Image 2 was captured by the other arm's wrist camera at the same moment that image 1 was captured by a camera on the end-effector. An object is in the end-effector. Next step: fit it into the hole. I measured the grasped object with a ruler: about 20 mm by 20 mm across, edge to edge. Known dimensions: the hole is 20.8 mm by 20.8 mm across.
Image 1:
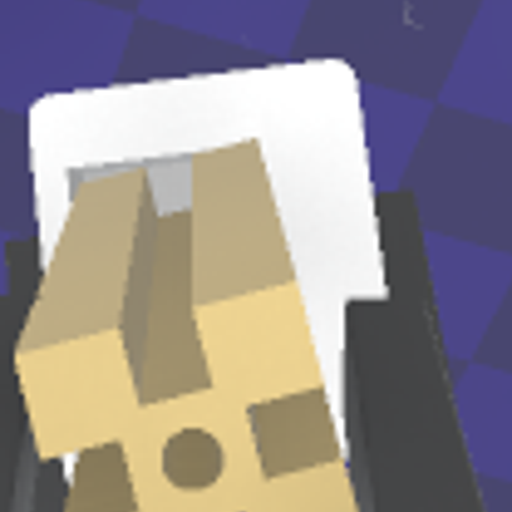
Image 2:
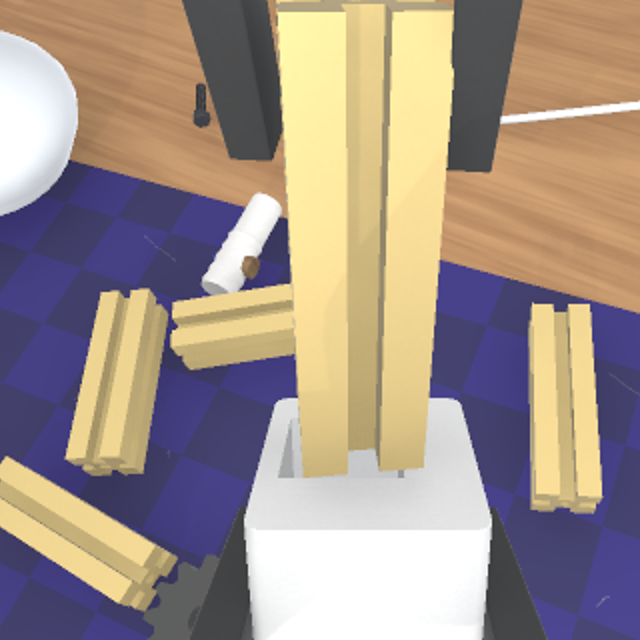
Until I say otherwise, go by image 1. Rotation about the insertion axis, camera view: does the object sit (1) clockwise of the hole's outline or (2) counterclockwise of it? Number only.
2
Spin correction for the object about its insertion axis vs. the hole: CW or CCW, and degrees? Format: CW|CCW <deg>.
CW 7
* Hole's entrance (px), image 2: x=343, y=445
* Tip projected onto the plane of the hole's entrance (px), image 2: x=357, y=445
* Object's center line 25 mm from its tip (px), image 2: x=357, y=312
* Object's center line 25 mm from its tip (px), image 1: x=192, y=304
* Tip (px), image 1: x=191, y=249
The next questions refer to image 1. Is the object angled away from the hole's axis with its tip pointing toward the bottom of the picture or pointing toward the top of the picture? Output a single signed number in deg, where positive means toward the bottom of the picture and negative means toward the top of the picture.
-11
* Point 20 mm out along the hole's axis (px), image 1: x=160, y=252
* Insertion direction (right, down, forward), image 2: [0.00, 0.93, 0.38]
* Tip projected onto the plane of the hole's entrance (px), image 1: x=192, y=249
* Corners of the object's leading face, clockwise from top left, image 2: x=297, y=402, x=403, y=394, x=423, y=468, x=303, y=478
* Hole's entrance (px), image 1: x=170, y=251
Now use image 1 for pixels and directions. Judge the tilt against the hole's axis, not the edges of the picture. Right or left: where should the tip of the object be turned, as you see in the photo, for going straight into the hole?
right
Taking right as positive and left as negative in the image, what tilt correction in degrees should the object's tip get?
2°
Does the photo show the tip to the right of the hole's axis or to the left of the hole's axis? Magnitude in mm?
2.5 mm right
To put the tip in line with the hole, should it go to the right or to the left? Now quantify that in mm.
2.5 mm left
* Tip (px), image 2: x=357, y=433
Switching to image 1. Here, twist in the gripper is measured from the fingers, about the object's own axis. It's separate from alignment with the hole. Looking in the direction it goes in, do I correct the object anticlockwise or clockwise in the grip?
clockwise
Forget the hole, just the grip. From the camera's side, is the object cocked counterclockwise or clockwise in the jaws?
counterclockwise
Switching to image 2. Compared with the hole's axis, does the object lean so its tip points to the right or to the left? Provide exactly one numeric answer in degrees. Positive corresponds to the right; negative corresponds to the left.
0
